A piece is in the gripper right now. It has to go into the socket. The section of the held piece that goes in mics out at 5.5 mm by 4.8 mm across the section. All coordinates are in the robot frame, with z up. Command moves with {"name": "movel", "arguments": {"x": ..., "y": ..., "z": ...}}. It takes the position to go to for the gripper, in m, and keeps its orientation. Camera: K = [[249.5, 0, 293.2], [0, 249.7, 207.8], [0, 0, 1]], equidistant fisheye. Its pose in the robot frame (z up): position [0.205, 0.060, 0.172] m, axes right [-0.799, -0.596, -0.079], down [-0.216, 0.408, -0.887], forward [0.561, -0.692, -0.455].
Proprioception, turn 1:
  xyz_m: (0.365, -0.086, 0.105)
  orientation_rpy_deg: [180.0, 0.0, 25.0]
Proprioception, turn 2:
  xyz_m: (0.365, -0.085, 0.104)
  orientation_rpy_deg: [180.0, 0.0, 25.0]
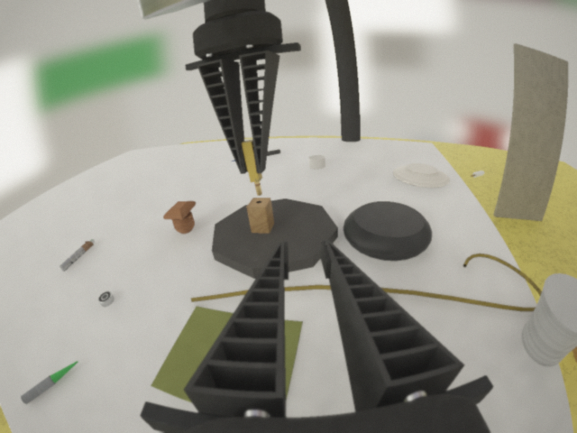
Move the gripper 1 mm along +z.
{"name": "movel", "arguments": {"x": 0.365, "y": -0.085, "z": 0.105}}

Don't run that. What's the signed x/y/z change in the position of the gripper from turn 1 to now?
(0.000, 0.001, -0.001)
